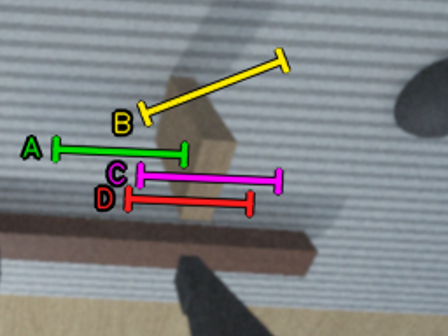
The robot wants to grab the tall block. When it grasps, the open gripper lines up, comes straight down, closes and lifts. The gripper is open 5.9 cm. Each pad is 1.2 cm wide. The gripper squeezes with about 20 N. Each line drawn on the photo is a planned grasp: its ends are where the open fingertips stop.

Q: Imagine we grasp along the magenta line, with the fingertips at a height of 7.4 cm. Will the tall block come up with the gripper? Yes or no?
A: Yes
